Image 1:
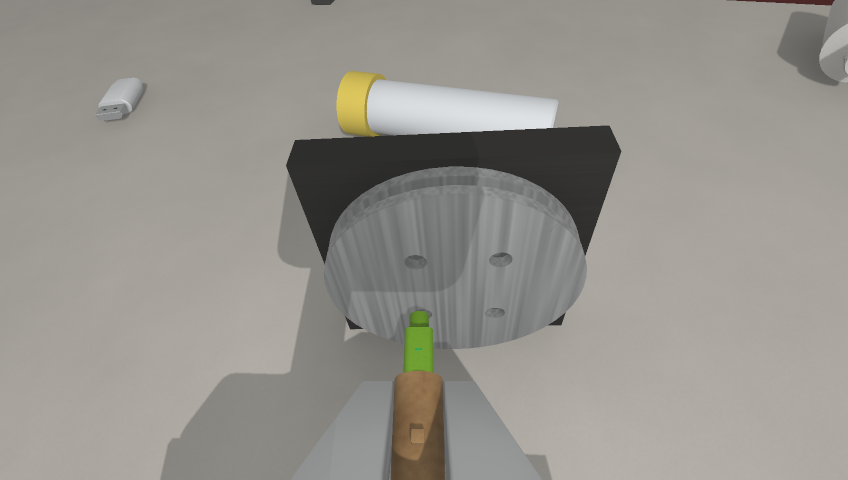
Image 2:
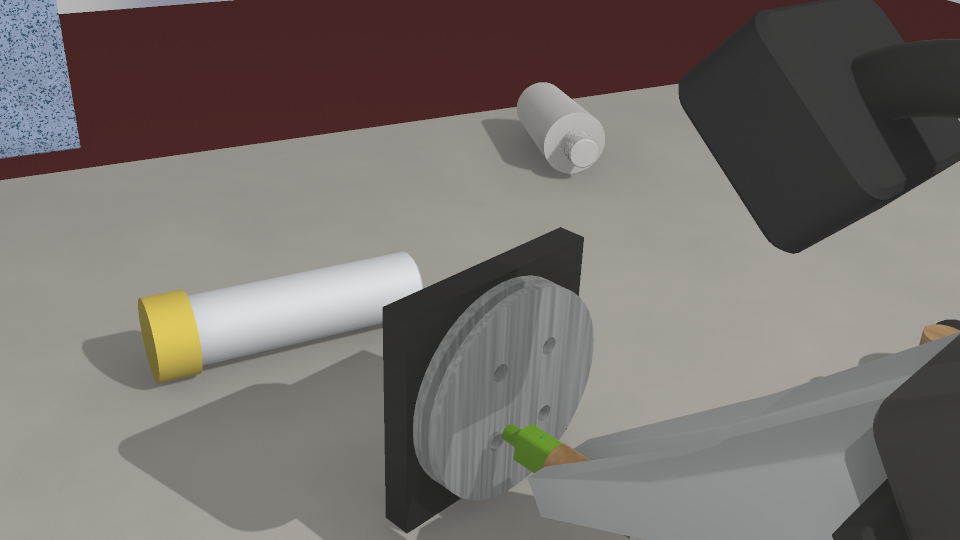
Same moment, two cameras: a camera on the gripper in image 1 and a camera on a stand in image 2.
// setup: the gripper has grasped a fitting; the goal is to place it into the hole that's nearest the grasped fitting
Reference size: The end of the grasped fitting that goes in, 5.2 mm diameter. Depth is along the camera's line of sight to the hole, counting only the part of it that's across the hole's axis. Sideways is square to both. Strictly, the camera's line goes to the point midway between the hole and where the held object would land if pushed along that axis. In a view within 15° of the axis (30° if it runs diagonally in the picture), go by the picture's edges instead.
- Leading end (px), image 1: (419, 315)
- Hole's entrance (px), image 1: (422, 314)
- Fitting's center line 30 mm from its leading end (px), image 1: (418, 434)
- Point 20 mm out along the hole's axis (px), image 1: (421, 382)
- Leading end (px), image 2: (507, 431)
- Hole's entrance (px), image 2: (497, 442)
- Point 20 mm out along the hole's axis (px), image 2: (549, 475)
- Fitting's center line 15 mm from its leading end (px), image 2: (547, 458)
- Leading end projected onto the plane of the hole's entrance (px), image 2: (497, 425)
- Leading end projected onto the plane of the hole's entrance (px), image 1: (419, 302)

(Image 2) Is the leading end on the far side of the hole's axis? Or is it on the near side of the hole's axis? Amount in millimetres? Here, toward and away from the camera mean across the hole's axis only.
Near side, 5 mm

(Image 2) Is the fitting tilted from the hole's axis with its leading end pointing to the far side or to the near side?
Near side

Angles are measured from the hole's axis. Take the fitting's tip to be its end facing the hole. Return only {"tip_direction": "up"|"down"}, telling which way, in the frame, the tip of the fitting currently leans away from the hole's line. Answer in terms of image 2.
{"tip_direction": "up"}

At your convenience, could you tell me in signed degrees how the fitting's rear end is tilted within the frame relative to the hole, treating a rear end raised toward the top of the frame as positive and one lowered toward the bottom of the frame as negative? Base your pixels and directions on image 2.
-2°
